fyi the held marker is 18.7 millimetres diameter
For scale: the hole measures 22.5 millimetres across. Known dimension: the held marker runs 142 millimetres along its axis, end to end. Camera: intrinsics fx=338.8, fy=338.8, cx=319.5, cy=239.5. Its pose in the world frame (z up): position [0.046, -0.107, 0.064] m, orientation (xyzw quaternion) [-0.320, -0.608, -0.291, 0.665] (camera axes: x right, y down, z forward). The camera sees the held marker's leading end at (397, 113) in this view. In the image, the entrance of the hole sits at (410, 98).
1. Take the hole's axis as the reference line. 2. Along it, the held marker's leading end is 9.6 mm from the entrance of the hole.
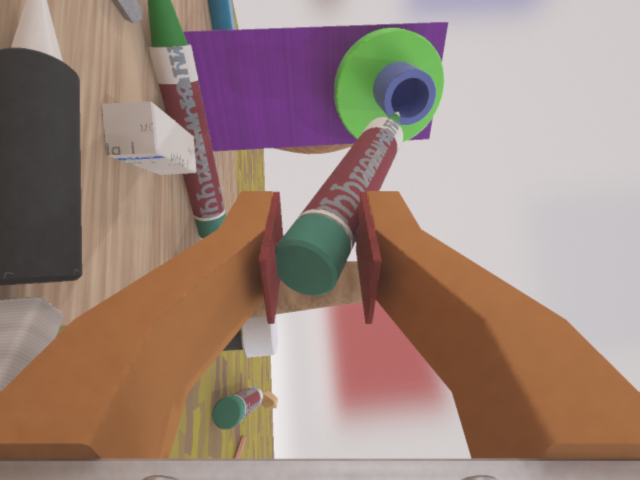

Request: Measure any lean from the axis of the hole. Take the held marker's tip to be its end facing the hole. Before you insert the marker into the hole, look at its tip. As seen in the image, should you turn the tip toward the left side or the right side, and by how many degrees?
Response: The left side, 25 degrees
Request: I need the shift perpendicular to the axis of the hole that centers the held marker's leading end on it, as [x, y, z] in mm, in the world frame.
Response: [-1.5, -5.4, 9.6]
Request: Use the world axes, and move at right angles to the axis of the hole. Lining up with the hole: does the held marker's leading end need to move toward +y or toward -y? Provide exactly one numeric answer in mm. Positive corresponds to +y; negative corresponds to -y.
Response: -5
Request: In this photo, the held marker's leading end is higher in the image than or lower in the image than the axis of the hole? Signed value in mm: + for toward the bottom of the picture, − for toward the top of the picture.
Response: +6
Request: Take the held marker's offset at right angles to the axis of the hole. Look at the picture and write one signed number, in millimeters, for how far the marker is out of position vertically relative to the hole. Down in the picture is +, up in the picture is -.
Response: +6 mm
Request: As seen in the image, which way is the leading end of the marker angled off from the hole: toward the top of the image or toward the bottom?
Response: top
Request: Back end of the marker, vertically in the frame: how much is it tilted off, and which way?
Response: 2°, down
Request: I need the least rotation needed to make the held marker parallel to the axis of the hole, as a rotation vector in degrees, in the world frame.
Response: [-7, -24, -1]
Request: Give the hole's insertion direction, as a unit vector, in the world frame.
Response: [-0.96, 0.27, 0.00]
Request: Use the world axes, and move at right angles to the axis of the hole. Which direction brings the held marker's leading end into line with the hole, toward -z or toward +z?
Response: +z
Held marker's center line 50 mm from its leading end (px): (378, 144)
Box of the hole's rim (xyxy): [391, 77, 428, 118]
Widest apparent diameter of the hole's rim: 42 px
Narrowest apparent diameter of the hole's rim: 35 px
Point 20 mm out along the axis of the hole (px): (421, 107)
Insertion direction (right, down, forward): [-0.09, -0.58, 0.81]
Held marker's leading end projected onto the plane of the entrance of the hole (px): (393, 109)
